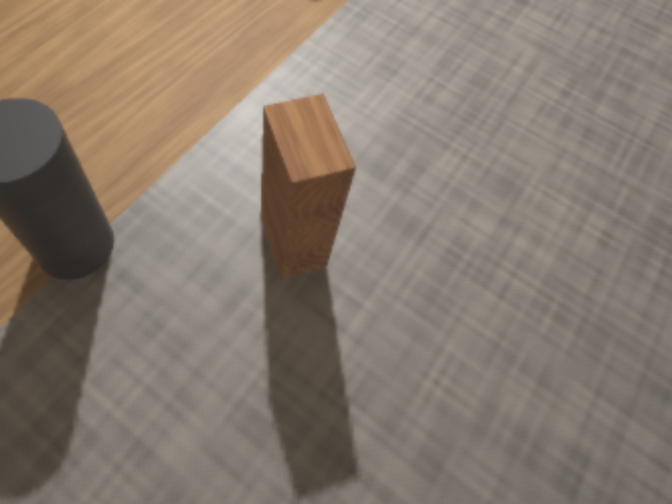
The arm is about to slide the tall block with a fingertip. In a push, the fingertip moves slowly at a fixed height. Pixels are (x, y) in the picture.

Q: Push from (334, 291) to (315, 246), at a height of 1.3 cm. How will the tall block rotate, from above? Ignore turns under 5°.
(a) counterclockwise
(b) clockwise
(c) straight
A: a
